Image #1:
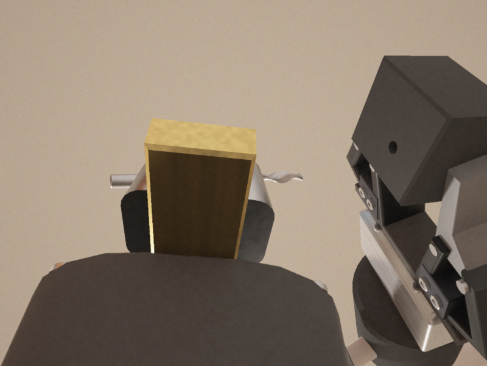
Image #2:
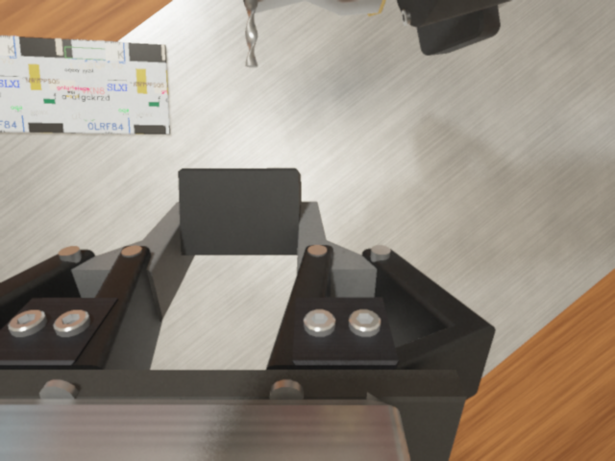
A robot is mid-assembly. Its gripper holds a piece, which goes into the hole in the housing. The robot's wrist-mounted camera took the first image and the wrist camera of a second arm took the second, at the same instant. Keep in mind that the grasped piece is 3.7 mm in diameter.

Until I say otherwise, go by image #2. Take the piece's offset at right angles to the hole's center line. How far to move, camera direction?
9.0 mm away from the camera.
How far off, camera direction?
9.0 mm too close to the camera.
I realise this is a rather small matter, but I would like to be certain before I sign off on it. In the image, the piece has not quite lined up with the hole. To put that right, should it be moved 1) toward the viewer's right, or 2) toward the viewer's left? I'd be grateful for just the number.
1
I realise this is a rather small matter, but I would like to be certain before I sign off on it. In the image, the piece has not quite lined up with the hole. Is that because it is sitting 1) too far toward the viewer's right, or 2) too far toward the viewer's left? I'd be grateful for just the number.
2
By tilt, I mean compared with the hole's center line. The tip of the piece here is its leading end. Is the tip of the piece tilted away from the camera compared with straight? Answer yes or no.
no
